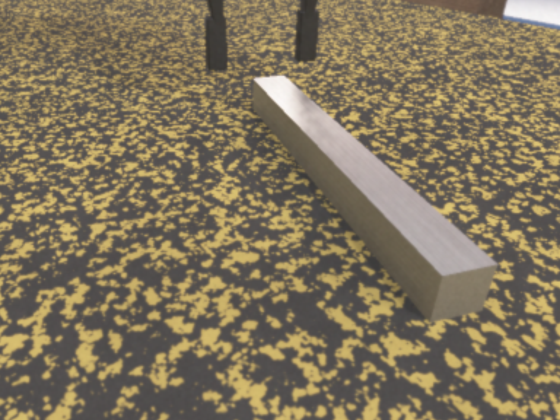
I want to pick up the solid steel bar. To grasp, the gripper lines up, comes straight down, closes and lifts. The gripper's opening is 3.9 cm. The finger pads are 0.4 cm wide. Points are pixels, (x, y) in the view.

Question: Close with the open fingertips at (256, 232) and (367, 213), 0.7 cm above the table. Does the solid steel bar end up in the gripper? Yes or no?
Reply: No
